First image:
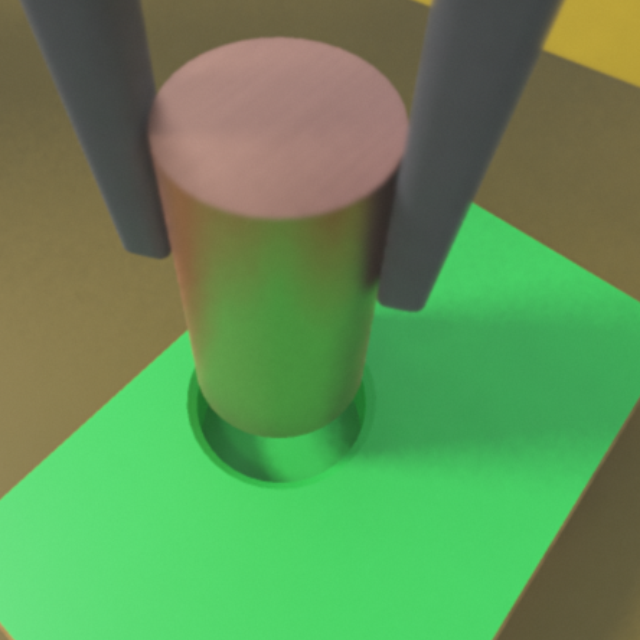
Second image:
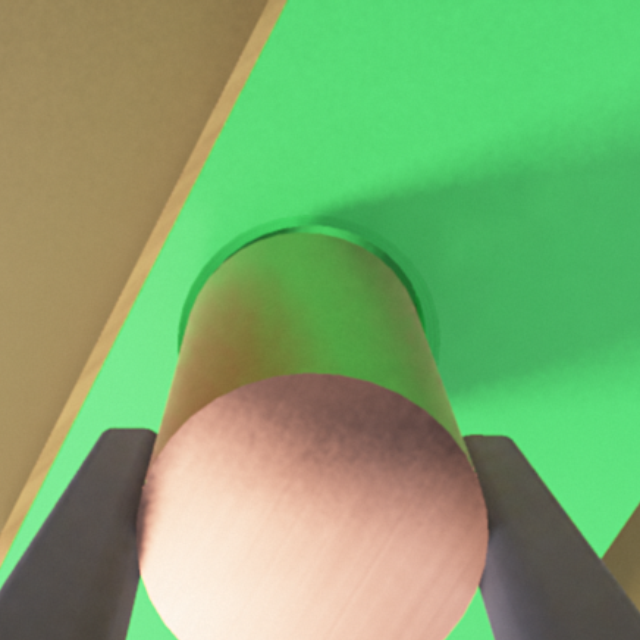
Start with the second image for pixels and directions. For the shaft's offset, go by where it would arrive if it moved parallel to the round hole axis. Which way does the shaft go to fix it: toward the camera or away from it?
Away from the camera, 2.2 mm.

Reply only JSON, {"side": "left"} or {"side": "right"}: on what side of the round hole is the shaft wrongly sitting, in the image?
{"side": "left"}

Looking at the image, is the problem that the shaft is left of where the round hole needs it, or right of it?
It's left of it.
